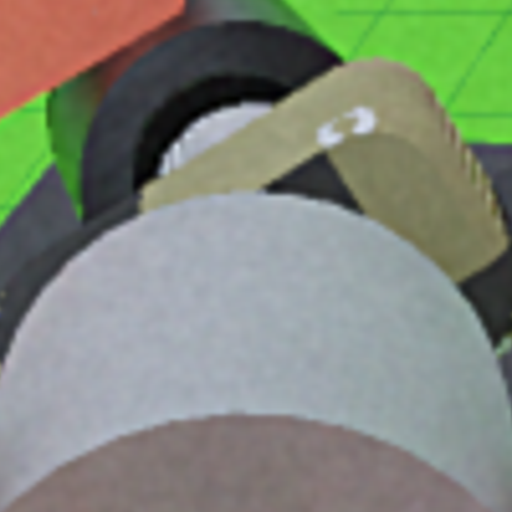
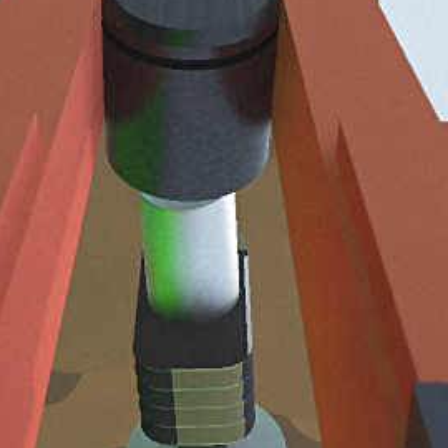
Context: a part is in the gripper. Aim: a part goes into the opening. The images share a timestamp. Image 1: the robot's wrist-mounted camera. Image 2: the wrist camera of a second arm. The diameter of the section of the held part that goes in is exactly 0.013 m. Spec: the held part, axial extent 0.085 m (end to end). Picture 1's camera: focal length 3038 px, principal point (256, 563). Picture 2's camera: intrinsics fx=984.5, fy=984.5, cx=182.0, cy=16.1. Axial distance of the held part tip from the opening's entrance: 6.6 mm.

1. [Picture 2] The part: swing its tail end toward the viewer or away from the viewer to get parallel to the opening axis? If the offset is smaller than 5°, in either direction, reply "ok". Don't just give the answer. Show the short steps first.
Tip at (185, 182)
30 mm back along its center line: (198, 353)
If it were straight, that would be at (181, 332)
The difference has a component of 22.9 px toward the viewer
At about 5.56 px/mm, that's 22.9 / 5.56 = 4.1 mm
Its tail end leans asin(4.1 / 30) = 8° that way, so its tip points away from the viewer
So: away
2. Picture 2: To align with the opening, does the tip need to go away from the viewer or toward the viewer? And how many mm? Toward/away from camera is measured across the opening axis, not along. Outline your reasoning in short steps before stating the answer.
Picture 2: tip at (185, 182), opening at (186, 144)
Picture 1: tip at (255, 203), opening at (237, 180)
Let g be the gap along the axis, d the offset away from picture 2's camera, and s the offset to the right in picture 2
s ≈ -0.1 mm
In picture 2 it looks 4.9 mm out along the axis: 0.76 g - 0.65 d = 4.9
In picture 1 it looks 0.1 mm across the axis (right is positive): 1.0 d + 0.03 s = 0.1
Solving: g = 6.5 mm, d = 0.1 mm
So: toward, 0.1 mm
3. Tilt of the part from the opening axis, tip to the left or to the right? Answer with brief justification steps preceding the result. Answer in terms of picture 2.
Tip at (185, 182)
30 mm back along its center line: (198, 353)
If it were straight, that would be at (181, 332)
The difference has a component of 17.0 px to the right
At about 6.76 px/mm, that's 17.0 / 6.76 = 2.5 mm
Its tail end leans asin(2.5 / 30) = 5° that way, so its tip points to the left
So: left
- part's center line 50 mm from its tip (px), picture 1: (251, 445)
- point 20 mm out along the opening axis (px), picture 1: (289, 254)
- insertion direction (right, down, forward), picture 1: [-0.16, -0.34, 0.93]
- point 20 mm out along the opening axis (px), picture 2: (183, 254)
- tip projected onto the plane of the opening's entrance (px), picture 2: (186, 144)
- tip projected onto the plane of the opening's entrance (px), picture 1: (239, 180)
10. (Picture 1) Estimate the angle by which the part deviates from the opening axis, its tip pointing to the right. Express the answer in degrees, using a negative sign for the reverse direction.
9
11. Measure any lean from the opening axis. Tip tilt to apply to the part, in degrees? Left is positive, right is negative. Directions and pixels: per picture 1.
+9°
